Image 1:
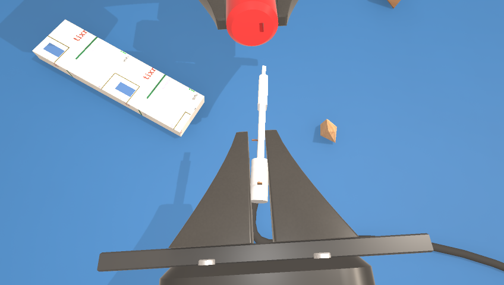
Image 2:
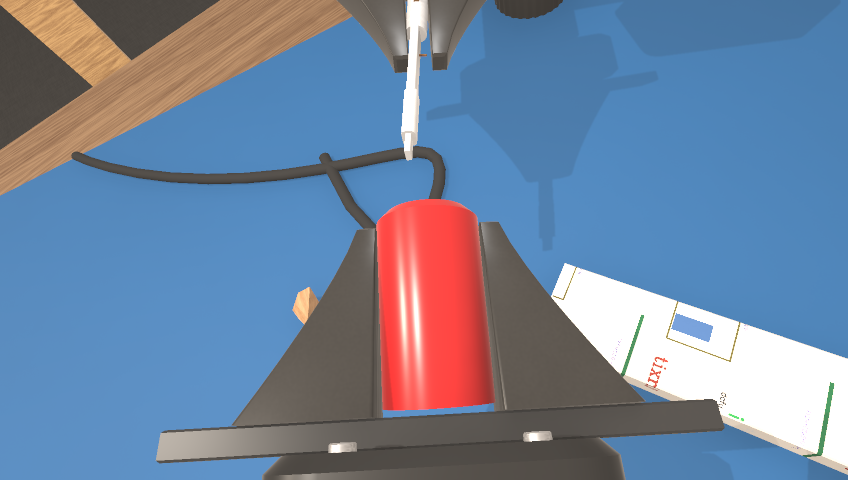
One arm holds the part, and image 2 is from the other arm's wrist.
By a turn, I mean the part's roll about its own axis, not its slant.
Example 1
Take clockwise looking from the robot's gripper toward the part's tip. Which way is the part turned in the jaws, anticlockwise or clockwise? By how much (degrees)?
clockwise, 4.1°
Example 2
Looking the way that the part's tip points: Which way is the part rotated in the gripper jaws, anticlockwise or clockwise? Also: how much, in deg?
clockwise, 4.1°
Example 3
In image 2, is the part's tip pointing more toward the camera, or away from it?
toward
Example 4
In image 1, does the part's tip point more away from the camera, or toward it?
away
